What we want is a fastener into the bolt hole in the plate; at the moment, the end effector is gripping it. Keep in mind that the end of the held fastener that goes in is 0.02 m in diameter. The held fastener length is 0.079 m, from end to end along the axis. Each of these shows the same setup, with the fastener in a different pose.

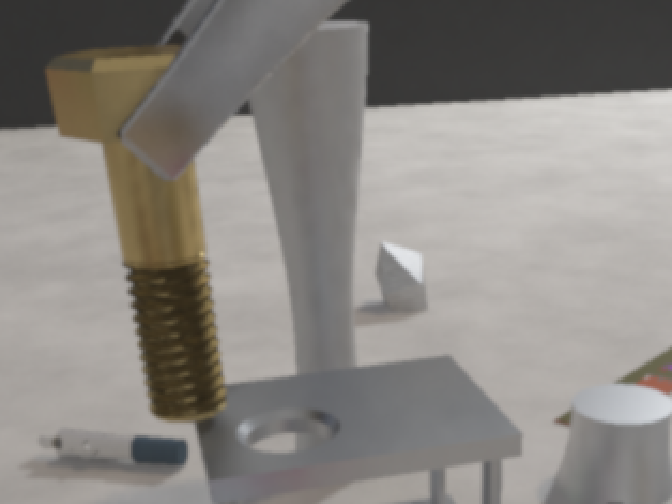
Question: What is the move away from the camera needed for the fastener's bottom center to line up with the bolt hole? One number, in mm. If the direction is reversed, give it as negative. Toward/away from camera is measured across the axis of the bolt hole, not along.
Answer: -12.8
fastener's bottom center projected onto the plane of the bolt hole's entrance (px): (190, 418)

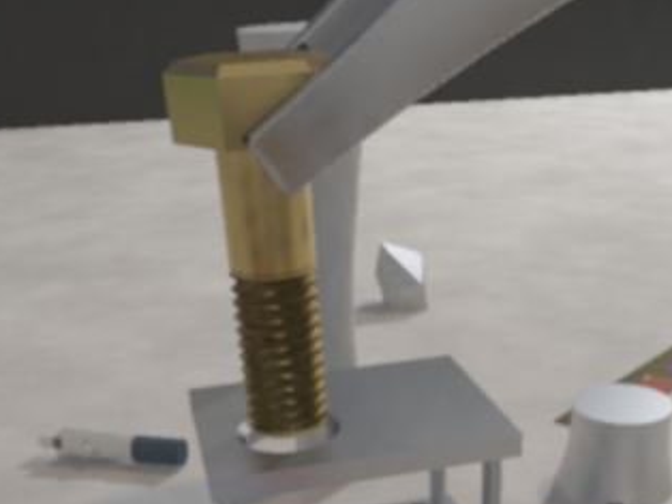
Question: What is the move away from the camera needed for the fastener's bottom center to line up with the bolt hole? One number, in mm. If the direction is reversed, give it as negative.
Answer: 0.0
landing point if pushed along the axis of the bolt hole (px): (288, 429)

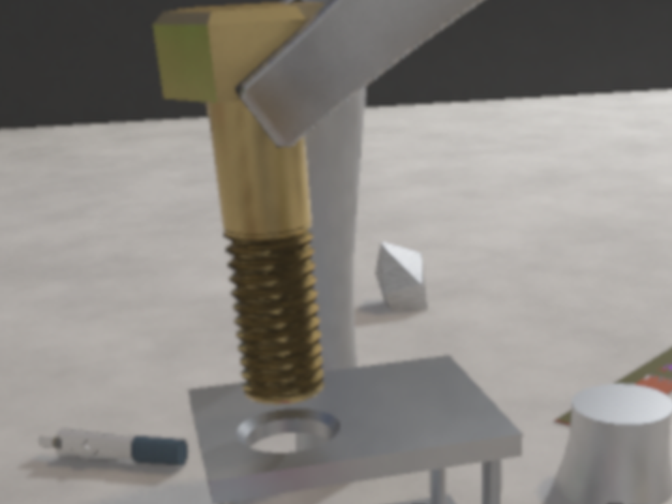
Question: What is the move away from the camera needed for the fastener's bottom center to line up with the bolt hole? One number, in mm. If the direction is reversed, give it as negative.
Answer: 0.2
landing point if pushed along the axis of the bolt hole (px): (288, 429)

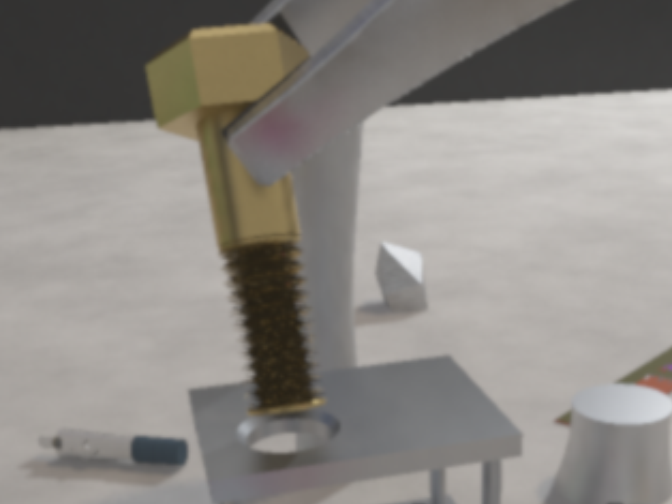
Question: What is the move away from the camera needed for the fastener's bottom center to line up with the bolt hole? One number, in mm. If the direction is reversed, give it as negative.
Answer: 4.4
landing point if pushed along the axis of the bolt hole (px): (289, 436)

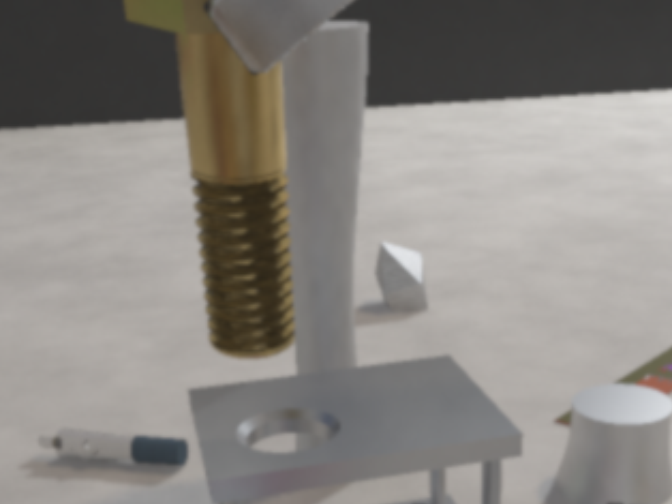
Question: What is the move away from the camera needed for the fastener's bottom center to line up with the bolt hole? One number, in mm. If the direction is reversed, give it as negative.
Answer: 5.4
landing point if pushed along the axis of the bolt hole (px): (264, 440)

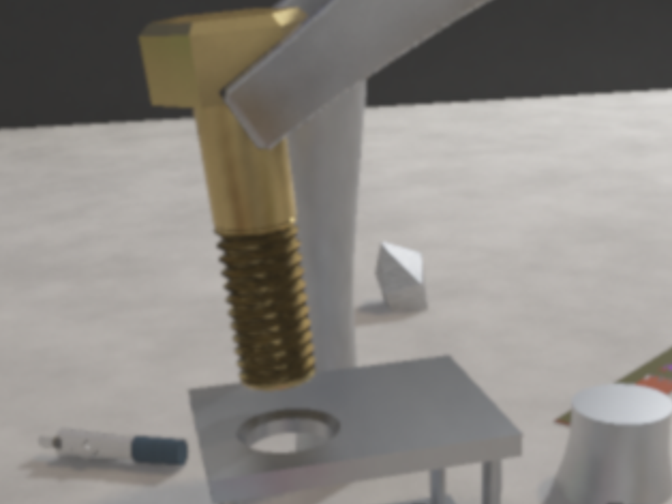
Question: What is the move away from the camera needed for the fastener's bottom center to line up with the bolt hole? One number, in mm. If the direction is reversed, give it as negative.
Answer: -13.1
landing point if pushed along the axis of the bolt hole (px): (281, 408)

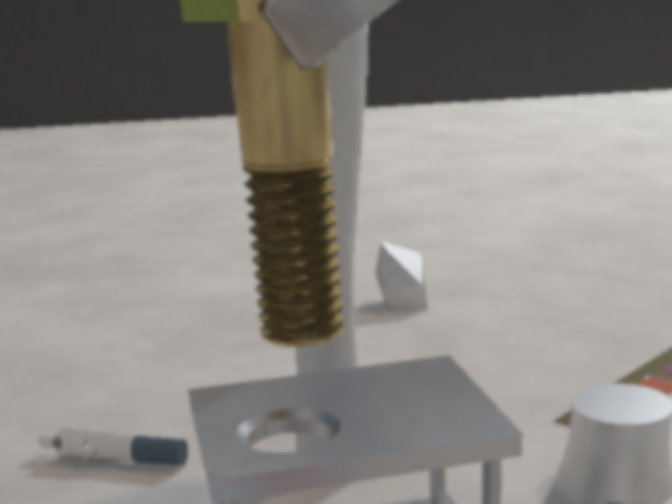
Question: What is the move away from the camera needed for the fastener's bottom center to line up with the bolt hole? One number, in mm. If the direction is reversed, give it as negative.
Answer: -0.5
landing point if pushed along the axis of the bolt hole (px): (310, 426)

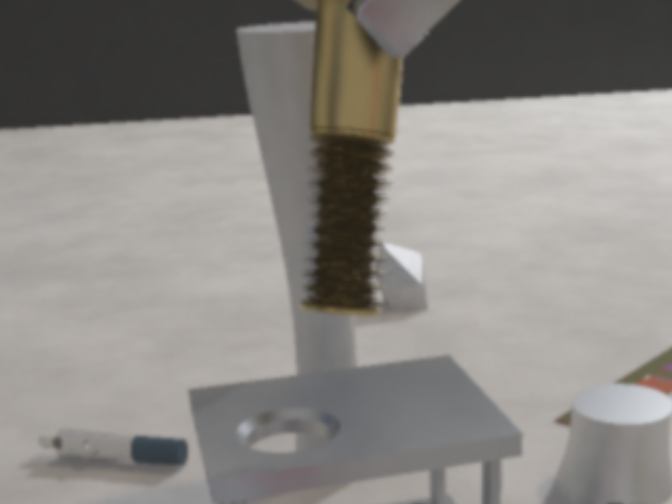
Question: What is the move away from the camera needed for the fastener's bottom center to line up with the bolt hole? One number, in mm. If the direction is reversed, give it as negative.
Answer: -4.4
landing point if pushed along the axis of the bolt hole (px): (347, 417)
